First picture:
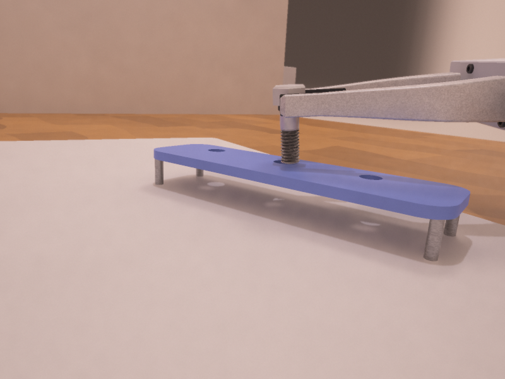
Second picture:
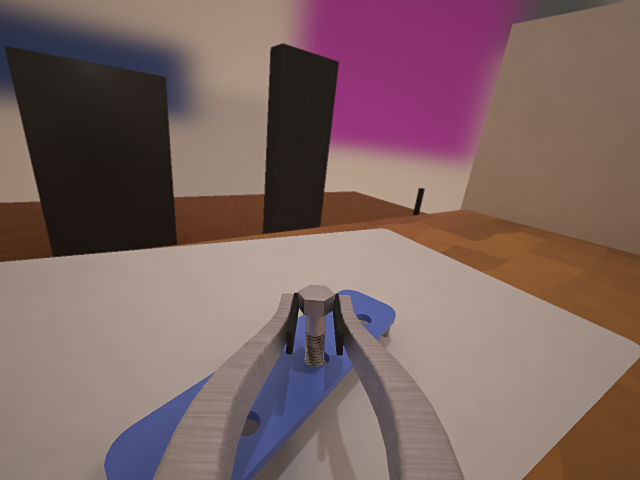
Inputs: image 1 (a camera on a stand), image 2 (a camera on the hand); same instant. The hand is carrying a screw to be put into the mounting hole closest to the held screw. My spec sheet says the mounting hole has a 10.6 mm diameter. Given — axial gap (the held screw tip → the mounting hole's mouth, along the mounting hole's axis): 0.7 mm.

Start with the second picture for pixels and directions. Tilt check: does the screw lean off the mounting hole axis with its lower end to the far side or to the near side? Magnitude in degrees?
5° to the near side
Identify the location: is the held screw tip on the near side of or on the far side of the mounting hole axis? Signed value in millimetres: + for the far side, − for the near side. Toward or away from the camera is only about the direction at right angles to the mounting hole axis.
-4
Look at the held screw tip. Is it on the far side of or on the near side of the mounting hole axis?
Near side
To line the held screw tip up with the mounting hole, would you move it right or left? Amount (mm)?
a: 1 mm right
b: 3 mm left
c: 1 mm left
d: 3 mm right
d
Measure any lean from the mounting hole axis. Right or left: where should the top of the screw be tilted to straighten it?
right
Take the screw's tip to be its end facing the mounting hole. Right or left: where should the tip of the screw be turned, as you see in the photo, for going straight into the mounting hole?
left
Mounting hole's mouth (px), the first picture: (283, 162)
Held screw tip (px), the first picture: (290, 162)
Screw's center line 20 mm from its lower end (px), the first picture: (289, 123)
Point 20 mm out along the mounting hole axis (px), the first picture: (286, 124)
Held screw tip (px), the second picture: (314, 361)
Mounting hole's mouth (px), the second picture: (319, 357)
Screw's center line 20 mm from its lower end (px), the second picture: (315, 326)
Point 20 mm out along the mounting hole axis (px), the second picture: (324, 326)
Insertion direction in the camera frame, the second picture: [-0.11, 0.93, 0.34]
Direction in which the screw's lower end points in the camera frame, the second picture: [-0.03, 0.97, 0.25]
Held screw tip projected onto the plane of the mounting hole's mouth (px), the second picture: (314, 362)
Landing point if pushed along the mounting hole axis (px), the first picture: (290, 163)
